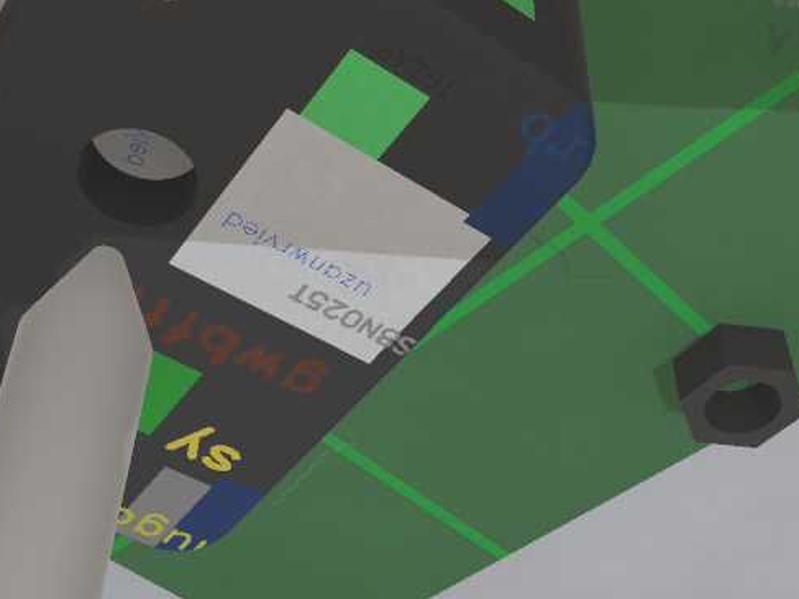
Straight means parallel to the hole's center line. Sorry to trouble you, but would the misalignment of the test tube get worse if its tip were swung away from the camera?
No
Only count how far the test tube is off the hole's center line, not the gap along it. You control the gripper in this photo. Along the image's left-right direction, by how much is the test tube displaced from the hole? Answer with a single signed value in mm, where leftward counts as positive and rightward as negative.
+1.0 mm
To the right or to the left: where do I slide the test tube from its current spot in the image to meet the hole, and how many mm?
To the right, 1.0 mm
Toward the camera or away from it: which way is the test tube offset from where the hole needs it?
Toward
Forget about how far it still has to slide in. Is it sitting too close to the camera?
Yes
